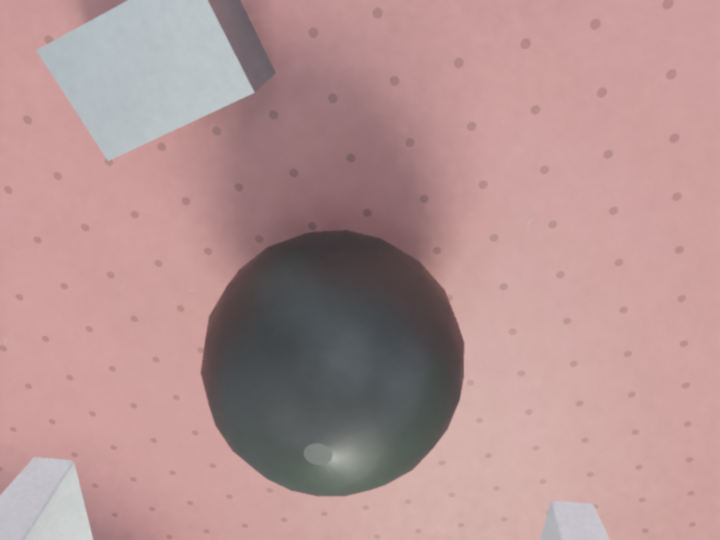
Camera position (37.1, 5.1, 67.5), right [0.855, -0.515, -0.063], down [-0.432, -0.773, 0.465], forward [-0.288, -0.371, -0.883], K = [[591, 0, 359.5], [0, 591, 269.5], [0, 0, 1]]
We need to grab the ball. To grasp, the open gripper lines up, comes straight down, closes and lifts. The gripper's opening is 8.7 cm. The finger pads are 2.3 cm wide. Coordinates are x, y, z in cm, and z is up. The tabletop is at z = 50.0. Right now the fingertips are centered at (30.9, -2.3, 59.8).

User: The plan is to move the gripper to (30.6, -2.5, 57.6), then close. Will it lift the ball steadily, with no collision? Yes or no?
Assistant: No

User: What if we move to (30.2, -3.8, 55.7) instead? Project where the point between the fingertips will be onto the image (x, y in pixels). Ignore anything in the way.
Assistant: (339, 436)
